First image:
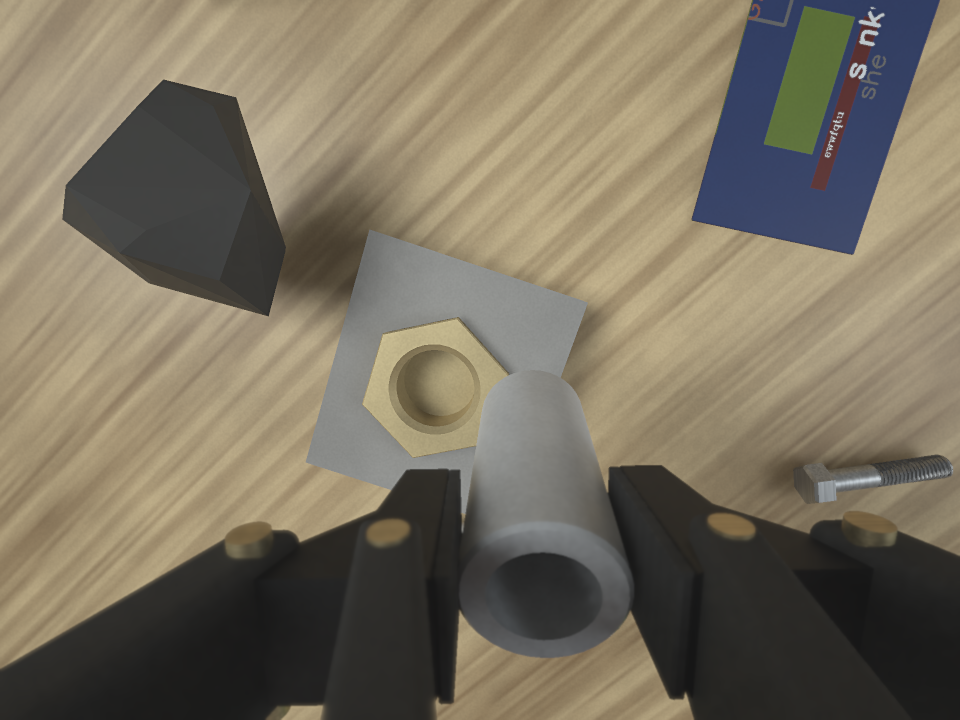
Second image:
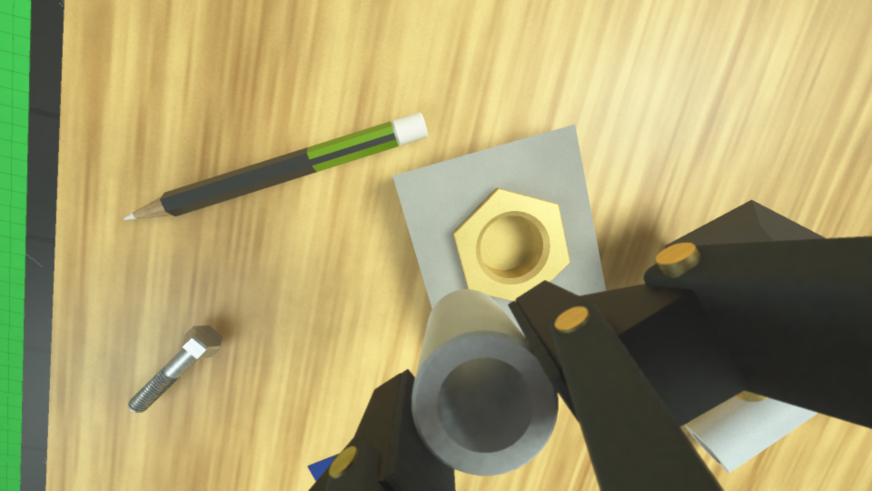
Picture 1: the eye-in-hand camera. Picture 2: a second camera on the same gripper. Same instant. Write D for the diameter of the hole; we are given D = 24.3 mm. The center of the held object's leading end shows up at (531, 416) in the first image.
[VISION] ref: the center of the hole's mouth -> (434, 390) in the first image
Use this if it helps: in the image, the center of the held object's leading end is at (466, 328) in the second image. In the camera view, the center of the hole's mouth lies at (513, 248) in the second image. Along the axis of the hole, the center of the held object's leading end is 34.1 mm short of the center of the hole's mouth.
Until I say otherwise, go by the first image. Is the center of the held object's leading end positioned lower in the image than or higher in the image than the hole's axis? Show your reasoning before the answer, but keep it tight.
Tip at (531, 416), hole at (434, 390)
Gap along the axis ≈ 34.1 mm
Pushed straight in, it lands at (523, 385)
Its miss has a component of 5.0 px up in the image
Scale that way ≈ 3.21 px/mm
Offset = 5.0 / 3.21 = 1.6 mm
Answer: Higher

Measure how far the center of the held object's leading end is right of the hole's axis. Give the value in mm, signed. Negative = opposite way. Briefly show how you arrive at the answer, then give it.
Tip at (531, 416), hole at (434, 390)
Gap along the axis ≈ 34.1 mm
Pushed straight in, it lands at (523, 385)
Its miss has a component of 89.2 px right
Scale that way ≈ 3.28 px/mm
Offset = 89.2 / 3.28 = 27.2 mm
Answer: 27.2

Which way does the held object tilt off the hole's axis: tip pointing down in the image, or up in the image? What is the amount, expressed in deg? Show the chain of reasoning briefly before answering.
Tip at (531, 416)
50 mm back along its center line: (543, 595)
If it were straight, that would be at (561, 528)
The difference has a component of 72.3 px down in the image
At about 7.26 px/mm, that's 72.3 / 7.26 = 10.0 mm
Its tail end leans asin(10.0 / 50) = 12° that way, so its tip points up in the image
Answer: Up, 12°

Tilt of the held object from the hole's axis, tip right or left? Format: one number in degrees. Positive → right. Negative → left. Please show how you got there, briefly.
Tip at (531, 416)
50 mm back along its center line: (543, 595)
If it were straight, that would be at (561, 528)
The difference has a component of 15.1 px left
At about 7.96 px/mm, that's 15.1 / 7.96 = 1.9 mm
Its tail end leans asin(1.9 / 50) = 2° that way, so its tip points right
Answer: 2
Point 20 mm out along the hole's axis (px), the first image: (424, 406)
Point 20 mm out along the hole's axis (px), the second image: (529, 261)
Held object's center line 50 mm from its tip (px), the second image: (484, 404)
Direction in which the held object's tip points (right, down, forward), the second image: [0.02, -0.02, 1.00]
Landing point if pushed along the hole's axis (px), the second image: (454, 291)

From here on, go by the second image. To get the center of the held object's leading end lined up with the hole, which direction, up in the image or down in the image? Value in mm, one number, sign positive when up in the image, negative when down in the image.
16.4
